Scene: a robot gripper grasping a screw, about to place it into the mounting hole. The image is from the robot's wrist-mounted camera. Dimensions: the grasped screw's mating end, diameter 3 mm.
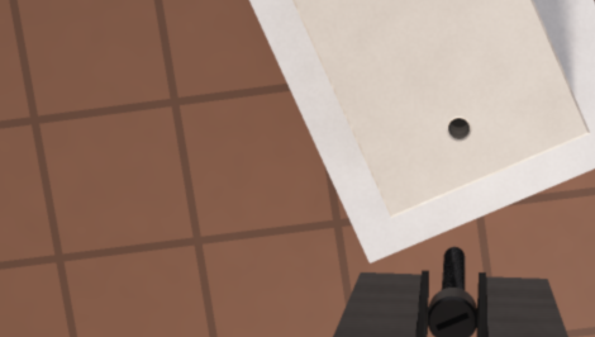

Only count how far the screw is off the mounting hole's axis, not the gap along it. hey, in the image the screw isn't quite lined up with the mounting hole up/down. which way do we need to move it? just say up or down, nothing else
up
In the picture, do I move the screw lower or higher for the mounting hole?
Move it higher in the picture.
